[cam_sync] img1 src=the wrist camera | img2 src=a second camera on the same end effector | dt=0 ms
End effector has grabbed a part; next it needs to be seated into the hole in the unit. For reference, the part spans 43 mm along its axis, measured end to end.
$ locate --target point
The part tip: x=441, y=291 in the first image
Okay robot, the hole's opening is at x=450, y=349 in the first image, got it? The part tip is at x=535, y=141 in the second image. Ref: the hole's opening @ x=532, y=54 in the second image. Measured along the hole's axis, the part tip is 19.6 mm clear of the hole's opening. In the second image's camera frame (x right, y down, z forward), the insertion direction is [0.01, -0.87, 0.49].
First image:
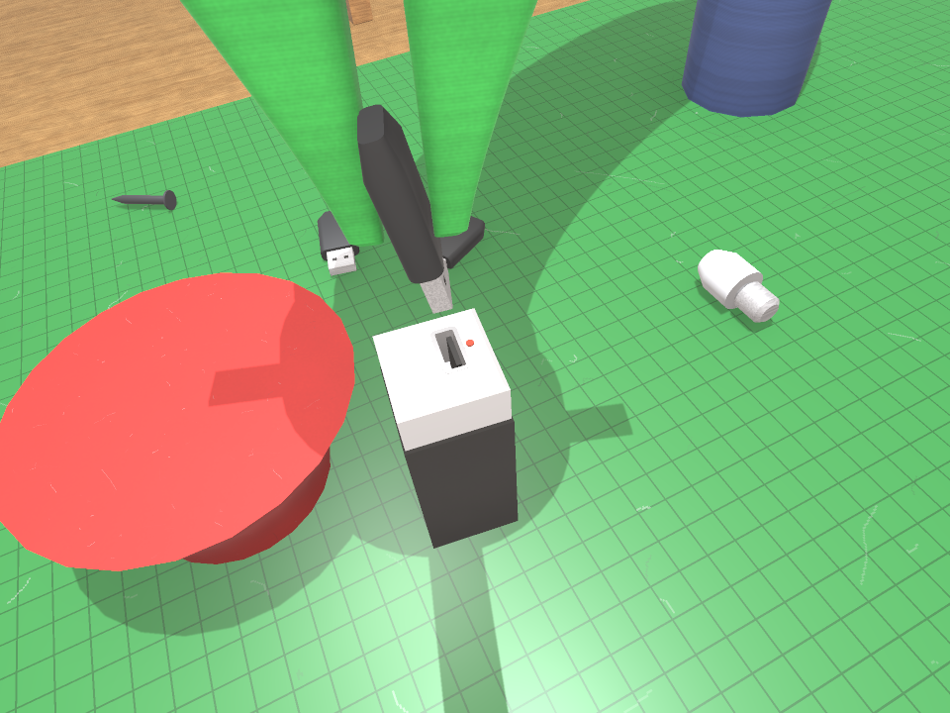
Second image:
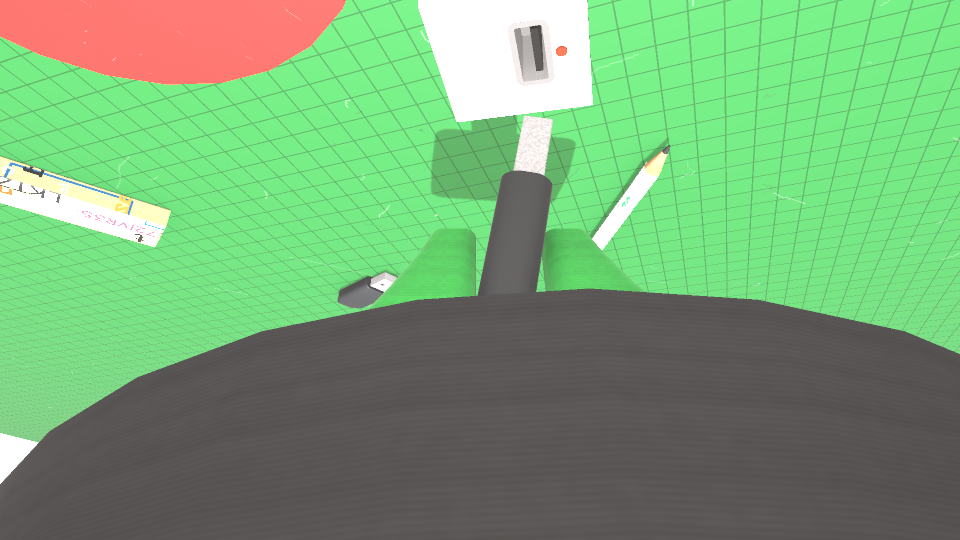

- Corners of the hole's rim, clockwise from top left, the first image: x=434, y=334, x=452, y=329, x=466, y=364, x=447, y=370
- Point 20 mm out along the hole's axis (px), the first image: x=440, y=291
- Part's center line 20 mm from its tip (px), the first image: x=412, y=224
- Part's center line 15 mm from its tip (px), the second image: x=521, y=219
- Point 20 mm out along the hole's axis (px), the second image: x=535, y=143
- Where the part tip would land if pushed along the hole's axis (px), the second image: x=532, y=54
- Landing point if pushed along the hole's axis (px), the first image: x=450, y=348
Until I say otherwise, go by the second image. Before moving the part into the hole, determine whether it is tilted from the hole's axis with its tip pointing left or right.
Right
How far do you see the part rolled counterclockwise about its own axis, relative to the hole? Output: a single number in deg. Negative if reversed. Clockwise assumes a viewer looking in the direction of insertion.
-11
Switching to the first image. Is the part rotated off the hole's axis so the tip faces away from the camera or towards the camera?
Away
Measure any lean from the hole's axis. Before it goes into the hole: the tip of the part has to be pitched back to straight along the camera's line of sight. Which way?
Toward the lens
